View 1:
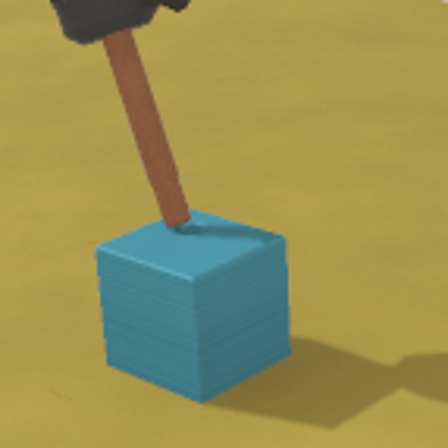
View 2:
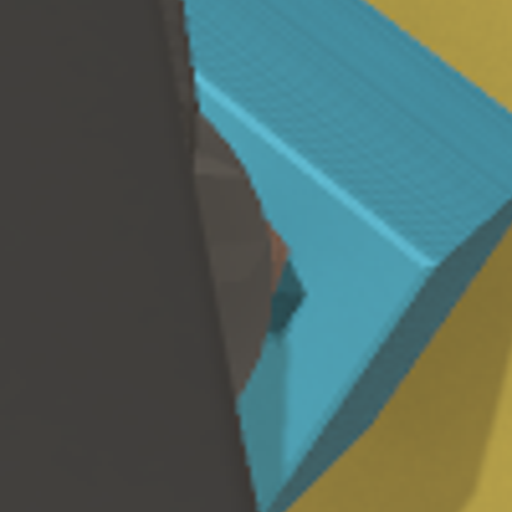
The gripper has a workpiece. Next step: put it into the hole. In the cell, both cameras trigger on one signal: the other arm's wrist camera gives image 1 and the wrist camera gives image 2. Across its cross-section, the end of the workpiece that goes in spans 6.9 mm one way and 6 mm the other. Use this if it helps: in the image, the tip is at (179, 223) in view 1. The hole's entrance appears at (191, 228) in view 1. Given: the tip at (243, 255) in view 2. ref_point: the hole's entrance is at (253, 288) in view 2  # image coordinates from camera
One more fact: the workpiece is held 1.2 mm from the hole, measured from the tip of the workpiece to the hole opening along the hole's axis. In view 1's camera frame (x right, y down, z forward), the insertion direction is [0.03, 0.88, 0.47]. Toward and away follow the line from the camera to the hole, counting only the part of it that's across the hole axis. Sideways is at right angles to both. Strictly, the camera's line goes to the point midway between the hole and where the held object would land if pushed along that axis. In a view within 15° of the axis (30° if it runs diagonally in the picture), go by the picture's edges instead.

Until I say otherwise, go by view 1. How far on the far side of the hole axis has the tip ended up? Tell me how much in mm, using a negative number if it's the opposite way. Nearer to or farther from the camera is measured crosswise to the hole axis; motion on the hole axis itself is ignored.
0
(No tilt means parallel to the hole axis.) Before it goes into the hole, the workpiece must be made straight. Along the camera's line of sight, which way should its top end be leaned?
Toward the camera
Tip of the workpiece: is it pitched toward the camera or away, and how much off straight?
Toward, 16.2°
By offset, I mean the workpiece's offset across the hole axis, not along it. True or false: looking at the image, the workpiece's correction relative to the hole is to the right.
True
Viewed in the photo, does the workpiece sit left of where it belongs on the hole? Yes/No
Yes
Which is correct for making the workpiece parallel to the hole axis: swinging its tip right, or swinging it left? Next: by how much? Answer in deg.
Left, 14.4°
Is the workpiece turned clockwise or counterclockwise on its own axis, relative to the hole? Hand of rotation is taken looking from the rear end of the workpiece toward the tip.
Counterclockwise
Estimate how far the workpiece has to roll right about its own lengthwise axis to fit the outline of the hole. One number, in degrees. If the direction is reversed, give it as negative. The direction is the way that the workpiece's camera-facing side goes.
-16.7
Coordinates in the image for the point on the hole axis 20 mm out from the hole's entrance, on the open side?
(186, 143)
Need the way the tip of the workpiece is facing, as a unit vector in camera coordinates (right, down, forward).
[0.30, 0.93, 0.21]
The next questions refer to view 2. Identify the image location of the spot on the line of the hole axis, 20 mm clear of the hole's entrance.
(128, 386)
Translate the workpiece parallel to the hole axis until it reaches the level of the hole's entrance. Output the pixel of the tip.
(250, 250)
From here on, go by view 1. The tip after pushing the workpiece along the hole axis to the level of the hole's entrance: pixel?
(179, 228)
